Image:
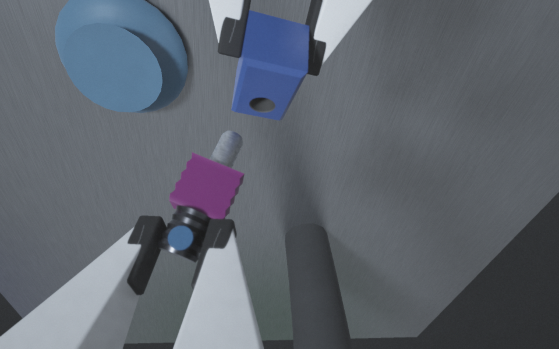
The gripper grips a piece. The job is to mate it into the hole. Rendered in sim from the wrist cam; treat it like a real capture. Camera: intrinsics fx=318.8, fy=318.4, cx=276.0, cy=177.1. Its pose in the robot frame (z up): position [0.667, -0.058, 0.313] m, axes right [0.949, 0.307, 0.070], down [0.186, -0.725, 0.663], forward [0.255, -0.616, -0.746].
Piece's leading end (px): [234, 136]
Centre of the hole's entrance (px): [262, 105]
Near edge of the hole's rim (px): [263, 98]
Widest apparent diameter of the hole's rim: 24 px
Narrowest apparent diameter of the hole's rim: 14 px
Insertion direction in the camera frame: [0.06, -0.93, 0.37]
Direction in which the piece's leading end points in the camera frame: [0.34, -0.86, 0.37]
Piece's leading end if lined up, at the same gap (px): [260, 125]
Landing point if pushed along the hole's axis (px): [236, 116]
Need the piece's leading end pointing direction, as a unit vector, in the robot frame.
[0.26, 0.50, -0.82]
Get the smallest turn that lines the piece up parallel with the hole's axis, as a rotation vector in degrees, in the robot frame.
[-3, 14, 8]
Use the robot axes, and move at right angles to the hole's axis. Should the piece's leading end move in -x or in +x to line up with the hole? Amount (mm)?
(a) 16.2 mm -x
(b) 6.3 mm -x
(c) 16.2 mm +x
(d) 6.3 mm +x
d
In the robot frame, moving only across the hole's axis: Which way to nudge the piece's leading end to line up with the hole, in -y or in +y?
+y
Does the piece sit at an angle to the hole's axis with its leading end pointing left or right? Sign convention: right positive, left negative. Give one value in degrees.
17
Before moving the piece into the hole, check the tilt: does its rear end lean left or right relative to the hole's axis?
Left
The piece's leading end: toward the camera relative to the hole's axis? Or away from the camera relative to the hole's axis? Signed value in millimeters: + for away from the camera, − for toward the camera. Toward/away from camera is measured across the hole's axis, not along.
8.6
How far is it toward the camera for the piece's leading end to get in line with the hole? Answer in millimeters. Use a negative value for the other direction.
8.6
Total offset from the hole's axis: 11.6 mm
